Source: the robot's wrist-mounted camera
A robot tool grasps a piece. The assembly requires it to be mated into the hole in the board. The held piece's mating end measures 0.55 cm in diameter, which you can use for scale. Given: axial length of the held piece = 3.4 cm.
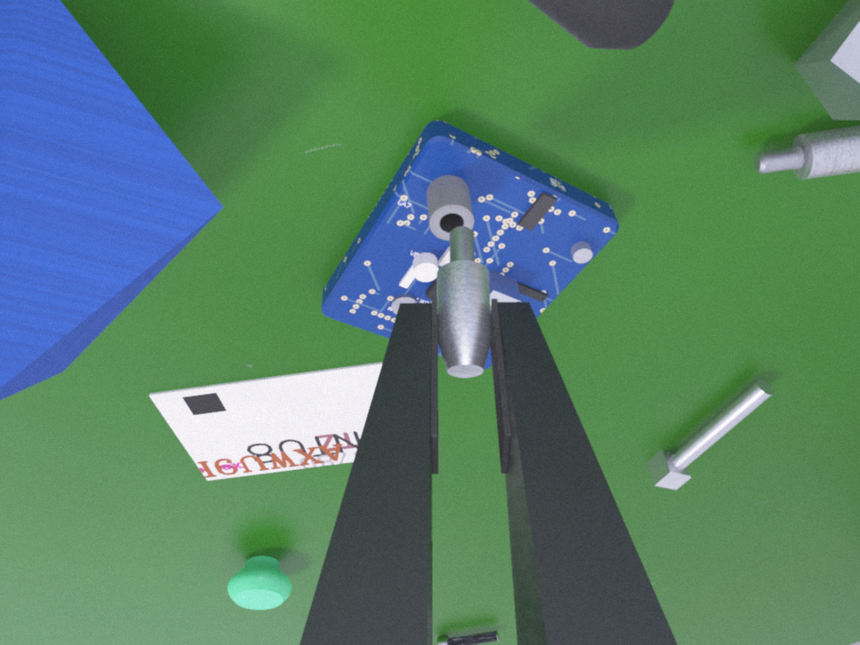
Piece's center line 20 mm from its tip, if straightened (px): [470, 292]
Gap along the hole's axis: 8 mm
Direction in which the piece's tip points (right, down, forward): [0.00, -0.90, 0.44]
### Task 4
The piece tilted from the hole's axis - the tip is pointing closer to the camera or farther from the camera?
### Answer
Closer
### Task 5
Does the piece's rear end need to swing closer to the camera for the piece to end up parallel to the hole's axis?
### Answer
Yes
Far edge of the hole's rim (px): [453, 232]
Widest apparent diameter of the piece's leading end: 17 px
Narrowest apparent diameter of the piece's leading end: 9 px
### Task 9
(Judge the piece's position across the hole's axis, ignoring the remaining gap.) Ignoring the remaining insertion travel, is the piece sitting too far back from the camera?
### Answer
No.
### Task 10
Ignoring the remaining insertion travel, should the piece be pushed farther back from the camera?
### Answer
Yes.
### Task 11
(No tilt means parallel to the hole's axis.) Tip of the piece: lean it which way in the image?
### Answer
Left
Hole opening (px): [451, 223]
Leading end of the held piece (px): [461, 230]
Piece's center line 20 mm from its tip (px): [463, 310]
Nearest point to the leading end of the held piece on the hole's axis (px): [454, 245]
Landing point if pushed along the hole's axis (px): [458, 208]
